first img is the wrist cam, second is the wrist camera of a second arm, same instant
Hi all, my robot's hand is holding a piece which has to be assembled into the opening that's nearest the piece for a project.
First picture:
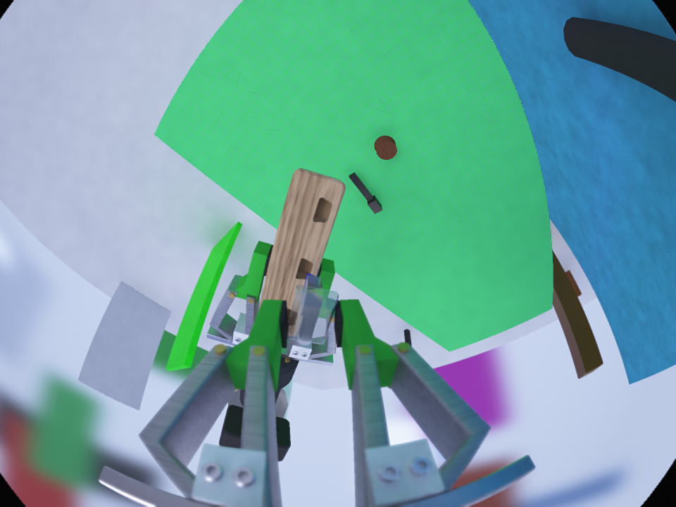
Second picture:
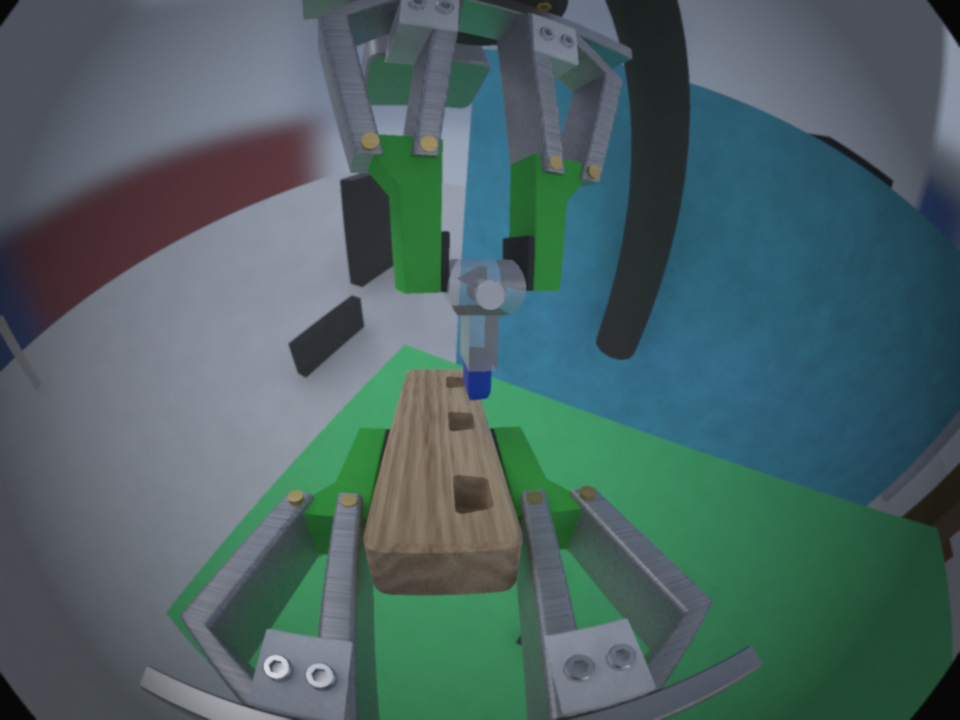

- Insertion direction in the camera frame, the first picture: [-0.09, -0.35, 0.93]
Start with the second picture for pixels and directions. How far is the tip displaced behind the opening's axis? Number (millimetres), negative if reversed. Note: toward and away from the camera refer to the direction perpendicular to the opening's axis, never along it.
-1.8
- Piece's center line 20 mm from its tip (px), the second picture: [477, 333]
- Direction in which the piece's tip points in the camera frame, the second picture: [-0.01, 0.97, 0.25]
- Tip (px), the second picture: [476, 393]
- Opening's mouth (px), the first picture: [304, 269]
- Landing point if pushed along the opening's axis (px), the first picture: [310, 274]
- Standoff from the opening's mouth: 10.8 mm
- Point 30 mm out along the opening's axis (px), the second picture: [462, 334]
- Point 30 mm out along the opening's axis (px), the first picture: [304, 293]
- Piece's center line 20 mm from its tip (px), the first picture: [310, 299]
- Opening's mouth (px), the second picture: [461, 420]
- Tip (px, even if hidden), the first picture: [310, 282]
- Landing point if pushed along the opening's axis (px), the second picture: [475, 423]
